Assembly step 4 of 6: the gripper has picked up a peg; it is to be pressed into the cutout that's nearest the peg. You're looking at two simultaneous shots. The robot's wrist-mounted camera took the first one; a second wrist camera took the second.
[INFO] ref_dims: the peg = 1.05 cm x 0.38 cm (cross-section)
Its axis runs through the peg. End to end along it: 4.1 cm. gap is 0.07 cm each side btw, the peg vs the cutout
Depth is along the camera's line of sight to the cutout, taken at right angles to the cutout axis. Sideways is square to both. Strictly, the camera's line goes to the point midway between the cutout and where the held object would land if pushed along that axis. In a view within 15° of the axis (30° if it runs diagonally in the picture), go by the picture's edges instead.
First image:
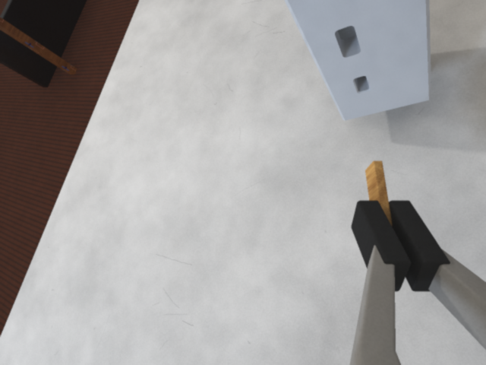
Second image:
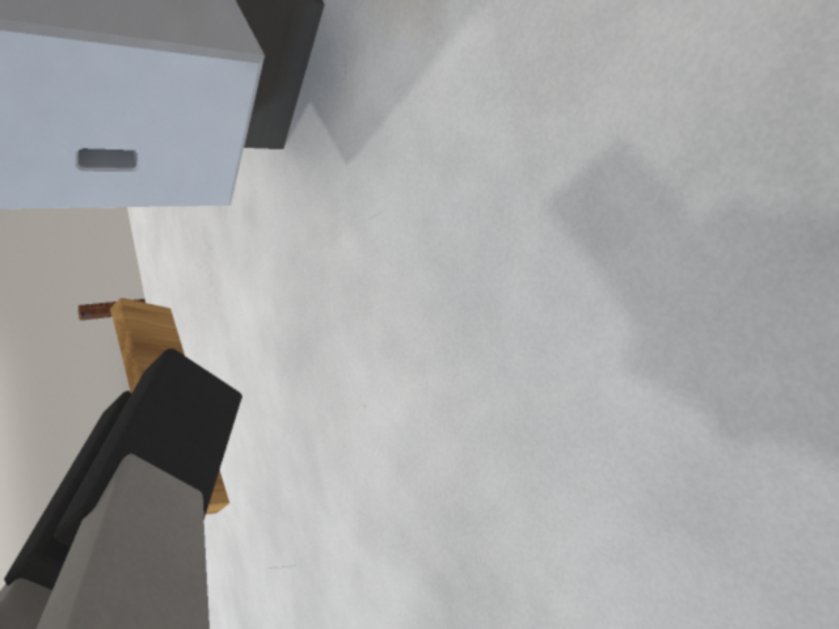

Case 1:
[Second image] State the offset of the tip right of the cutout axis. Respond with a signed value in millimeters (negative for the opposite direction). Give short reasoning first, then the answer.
Tip at [141, 309], cutout at [108, 160]
Gap along the axis ≈ 42.6 mm
Pushed straight in, it lands at [100, 160]
Its miss has a component of 8.0 px left
Scale that way ≈ 4.95 px/mm
Offset = 8.0 / 4.95 = 1.6 mm
So: -1.6
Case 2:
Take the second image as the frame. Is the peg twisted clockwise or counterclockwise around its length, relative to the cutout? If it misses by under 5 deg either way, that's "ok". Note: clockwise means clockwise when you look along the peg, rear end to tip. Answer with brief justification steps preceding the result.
Across its tip, its midline runs from [114, 303] to [166, 314]
Matched to the cutout, that would run from [110, 312] to [170, 306]
So it's rolled about 28° clockwise
So: Clockwise
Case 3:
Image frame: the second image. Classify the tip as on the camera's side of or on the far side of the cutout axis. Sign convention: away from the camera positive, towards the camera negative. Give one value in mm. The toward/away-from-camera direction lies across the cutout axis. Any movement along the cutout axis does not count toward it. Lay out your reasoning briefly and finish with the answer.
The second image: tip at [141, 309], cutout at [108, 160]
The first image: tip at [373, 165], cutout at [362, 84]
Let g be the gap along the axis, d the offset away from the second image's camera, and s the offset to the right in the second image
s ≈ -1.6 mm
In the second image it looks 27.4 mm out along the axis: 0.65 g + 0.76 d + 0.01 s = 27.4
In the first image it looks -0.3 mm across the axis (right is positive): -0.95 d + 0.3 s = -0.3
Solving: g = 42.4 mm, d = -0.2 mm
So: -0.2
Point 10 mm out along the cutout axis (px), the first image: [364, 102]
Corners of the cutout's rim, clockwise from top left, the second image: [78, 149], [138, 151], [137, 170], [78, 169]
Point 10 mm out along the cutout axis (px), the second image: [117, 190]
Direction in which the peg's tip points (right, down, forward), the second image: [-0.43, -0.78, 0.45]
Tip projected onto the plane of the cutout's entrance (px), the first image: [361, 83]
